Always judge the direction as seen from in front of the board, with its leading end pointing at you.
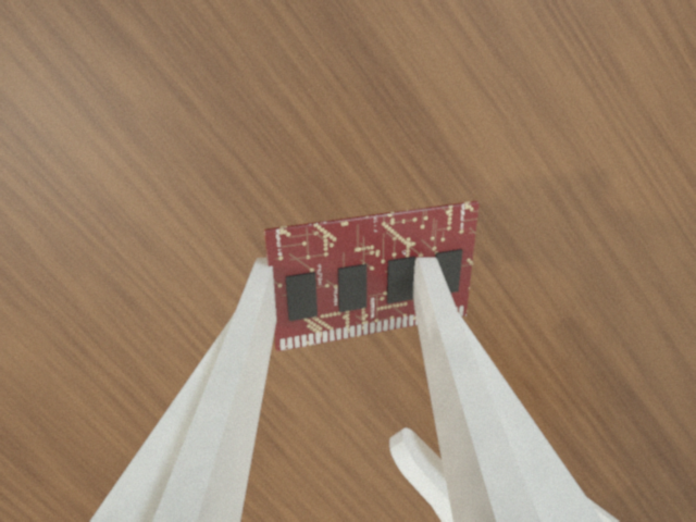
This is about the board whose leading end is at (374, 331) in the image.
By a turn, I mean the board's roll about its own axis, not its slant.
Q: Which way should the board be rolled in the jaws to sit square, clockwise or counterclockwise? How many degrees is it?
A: Counterclockwise, 17°

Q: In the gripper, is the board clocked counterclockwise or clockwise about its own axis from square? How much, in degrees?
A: Clockwise, 17°
